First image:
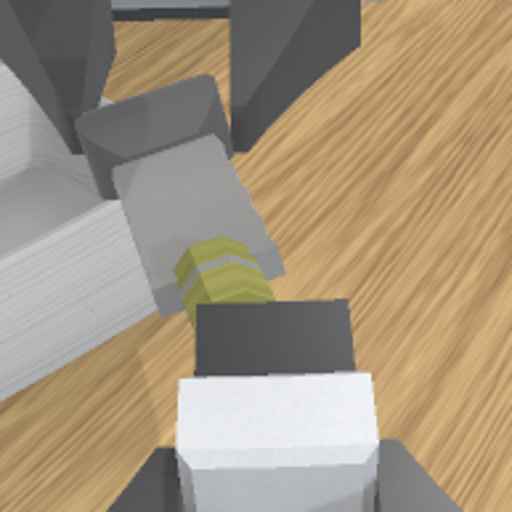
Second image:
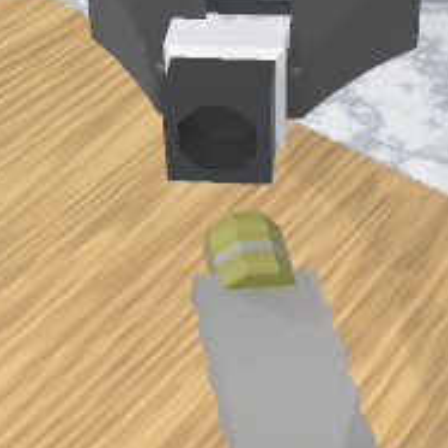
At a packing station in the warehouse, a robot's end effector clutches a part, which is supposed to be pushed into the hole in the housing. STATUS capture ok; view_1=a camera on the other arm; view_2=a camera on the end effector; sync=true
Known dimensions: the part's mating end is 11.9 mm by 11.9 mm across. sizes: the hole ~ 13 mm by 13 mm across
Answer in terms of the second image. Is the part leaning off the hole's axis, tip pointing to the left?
yes
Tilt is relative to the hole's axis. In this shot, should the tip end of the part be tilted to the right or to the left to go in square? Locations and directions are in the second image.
It should be tilted to the right.
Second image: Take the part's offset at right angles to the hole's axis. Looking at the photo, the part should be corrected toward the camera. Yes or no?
Yes
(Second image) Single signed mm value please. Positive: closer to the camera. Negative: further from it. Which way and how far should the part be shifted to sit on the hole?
9.0
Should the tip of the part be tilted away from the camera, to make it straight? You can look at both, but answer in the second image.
Yes
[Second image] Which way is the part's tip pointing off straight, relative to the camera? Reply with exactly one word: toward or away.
toward
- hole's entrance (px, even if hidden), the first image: (274, 348)
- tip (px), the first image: (238, 325)
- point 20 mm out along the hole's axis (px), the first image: (270, 237)
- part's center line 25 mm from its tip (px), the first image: (195, 227)
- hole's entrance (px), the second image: (217, 139)
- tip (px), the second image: (240, 235)
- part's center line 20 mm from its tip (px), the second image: (267, 333)
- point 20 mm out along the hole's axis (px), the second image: (202, 214)
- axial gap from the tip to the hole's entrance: 12.6 mm
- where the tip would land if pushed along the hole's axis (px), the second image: (247, 188)
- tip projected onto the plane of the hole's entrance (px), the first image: (238, 397)
